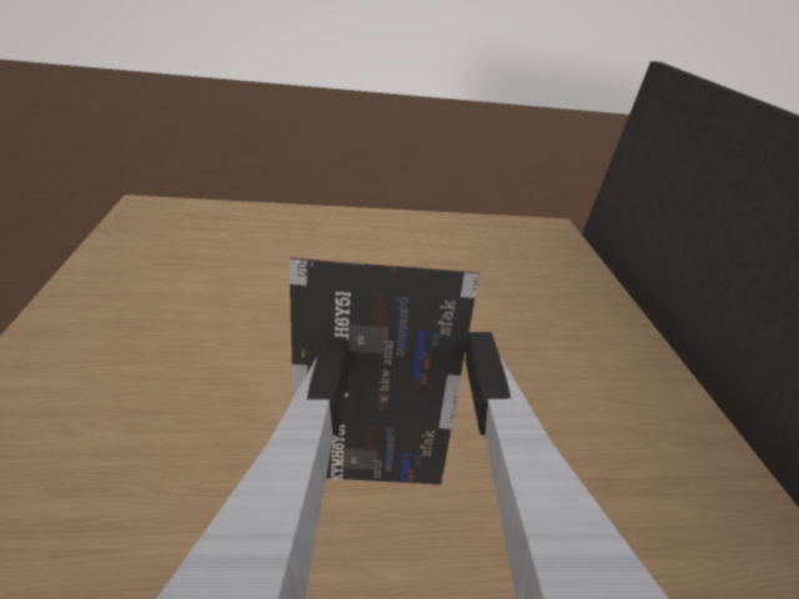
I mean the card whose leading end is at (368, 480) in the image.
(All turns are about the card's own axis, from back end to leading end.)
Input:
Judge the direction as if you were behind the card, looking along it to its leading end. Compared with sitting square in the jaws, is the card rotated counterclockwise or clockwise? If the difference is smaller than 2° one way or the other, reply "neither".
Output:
neither
